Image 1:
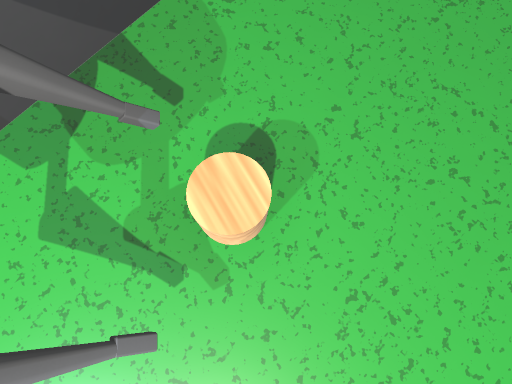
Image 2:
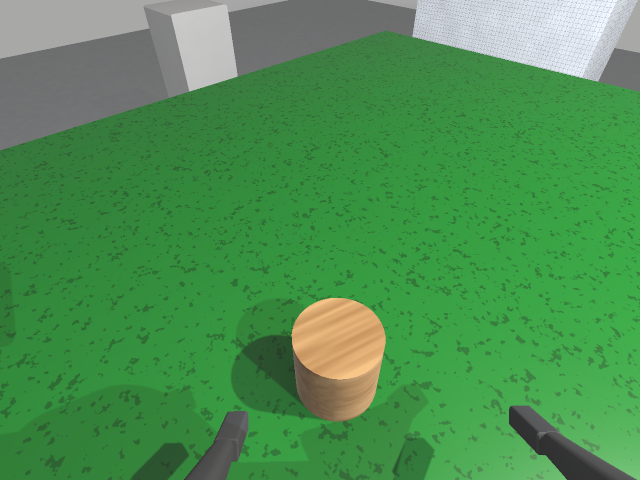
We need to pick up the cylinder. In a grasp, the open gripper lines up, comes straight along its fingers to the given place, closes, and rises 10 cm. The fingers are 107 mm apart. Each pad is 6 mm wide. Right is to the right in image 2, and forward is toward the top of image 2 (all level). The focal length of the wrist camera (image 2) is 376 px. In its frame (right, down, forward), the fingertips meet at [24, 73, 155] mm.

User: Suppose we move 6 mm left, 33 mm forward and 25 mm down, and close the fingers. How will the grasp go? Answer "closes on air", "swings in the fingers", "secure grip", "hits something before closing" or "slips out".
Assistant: secure grip

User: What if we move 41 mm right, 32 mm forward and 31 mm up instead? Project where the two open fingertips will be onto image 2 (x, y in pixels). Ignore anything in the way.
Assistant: [348, 311] and [605, 306]

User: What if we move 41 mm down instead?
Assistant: [260, 454] and [480, 450]

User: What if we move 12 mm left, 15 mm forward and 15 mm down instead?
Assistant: [230, 401] and [459, 396]

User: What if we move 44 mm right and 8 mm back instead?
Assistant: [358, 442] and [629, 436]

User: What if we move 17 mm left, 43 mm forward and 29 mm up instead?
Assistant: [215, 292] and [456, 288]
